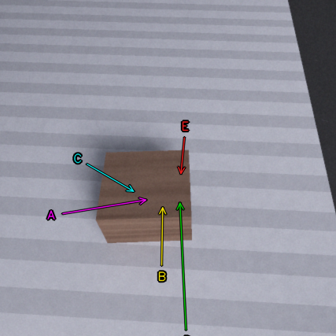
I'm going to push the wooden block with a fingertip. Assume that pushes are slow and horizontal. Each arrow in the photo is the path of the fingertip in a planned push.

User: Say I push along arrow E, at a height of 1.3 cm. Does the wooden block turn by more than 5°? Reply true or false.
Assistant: true
